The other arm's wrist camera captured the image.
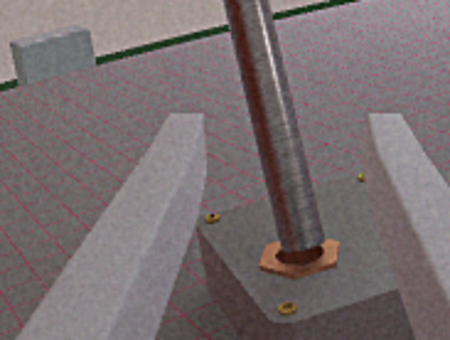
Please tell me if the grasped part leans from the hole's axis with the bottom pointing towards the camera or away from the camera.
towards
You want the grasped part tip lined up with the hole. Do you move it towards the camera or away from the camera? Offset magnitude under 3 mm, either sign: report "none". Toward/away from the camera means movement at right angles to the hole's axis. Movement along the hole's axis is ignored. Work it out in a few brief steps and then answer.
Bottom at (303, 246), hole at (299, 253)
Gap along the axis ≈ 2.2 mm
Pushed straight in, it lands at (304, 253)
Its miss has a component of 0.3 px towards the camera
Scale that way ≈ 1.64 px/mm
Offset = 0.3 / 1.64 = 0.2 mm
=> none
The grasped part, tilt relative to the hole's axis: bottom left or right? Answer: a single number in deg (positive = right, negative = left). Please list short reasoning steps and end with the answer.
Bottom at (303, 246)
50 mm back along its center line: (262, 69)
If it were straight, that would be at (281, 71)
The difference has a component of 19.9 px left
At about 3.77 px/mm, that's 19.9 / 3.77 = 5.3 mm
Its back end leans asin(5.3 / 50) = 6° that way, so its bottom points right
=> 6
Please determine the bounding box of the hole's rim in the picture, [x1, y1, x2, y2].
[275, 242, 324, 265]
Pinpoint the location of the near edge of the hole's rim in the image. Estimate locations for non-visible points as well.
(301, 264)
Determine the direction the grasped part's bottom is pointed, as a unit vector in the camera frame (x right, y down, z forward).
[0.23, 0.97, 0.04]
